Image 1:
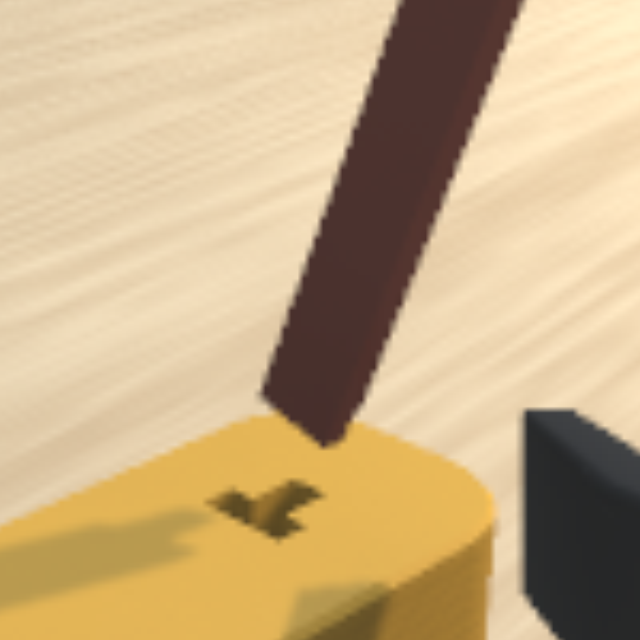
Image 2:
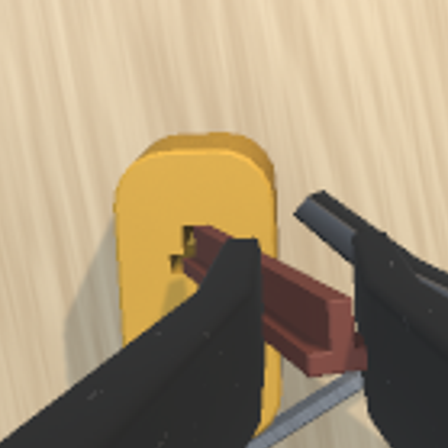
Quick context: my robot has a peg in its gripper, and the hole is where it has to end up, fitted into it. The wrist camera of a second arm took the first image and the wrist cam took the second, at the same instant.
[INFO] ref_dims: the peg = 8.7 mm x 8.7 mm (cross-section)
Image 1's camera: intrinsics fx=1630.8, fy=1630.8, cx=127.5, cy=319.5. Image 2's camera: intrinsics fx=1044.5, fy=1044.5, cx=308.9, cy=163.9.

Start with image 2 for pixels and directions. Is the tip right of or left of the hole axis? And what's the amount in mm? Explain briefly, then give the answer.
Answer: Tip at (202, 247), hole at (193, 249)
Gap along the axis ≈ 9.8 mm
Pushed straight in, it lands at (206, 235)
Its miss has a component of 13.3 px right
Scale that way ≈ 4.92 px/mm
Offset = 13.3 / 4.92 = 2.7 mm
So: right, 2.7 mm
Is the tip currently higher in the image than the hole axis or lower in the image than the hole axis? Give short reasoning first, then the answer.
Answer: Tip at (202, 247), hole at (193, 249)
Gap along the axis ≈ 9.8 mm
Pushed straight in, it lands at (206, 235)
Its miss has a component of 13.3 px up in the image
Scale that way ≈ 4.8 px/mm
Offset = 13.3 / 4.8 = 2.8 mm
So: higher
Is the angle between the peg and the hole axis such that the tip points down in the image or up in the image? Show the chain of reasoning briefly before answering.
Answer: Tip at (202, 247)
50 mm back along its center line: (266, 288)
If it were straight, that would be at (173, 328)
The difference has a component of 34.9 px up in the image
At about 6.55 px/mm, that's 34.9 / 6.55 = 5.3 mm
Its rear end leans asin(5.3 / 50) = 6° that way, so its tip points down in the image
So: down
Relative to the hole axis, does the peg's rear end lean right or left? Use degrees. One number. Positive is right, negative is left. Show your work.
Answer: Tip at (202, 247)
50 mm back along its center line: (266, 288)
If it were straight, that would be at (173, 328)
The difference has a component of 93.1 px right
At about 6.79 px/mm, that's 93.1 / 6.79 = 13.7 mm
Its rear end leans asin(13.7 / 50) = 16° that way, so its tip points left
So: 16
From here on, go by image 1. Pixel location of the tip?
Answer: (319, 413)
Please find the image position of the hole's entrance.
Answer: (276, 503)
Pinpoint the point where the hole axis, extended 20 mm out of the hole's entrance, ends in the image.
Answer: (281, 313)
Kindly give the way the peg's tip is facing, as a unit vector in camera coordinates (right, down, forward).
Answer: [-0.25, 0.83, 0.50]
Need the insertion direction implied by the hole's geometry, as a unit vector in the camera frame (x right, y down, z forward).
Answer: [0.01, 0.92, 0.39]
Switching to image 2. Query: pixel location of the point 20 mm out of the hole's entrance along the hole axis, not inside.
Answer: (183, 275)
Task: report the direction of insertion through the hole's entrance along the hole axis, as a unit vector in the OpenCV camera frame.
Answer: [-0.01, -0.16, 0.99]
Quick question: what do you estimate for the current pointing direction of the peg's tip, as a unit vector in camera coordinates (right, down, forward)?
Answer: [-0.29, -0.05, 0.96]
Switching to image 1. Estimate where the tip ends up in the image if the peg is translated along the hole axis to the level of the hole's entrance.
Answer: (316, 504)
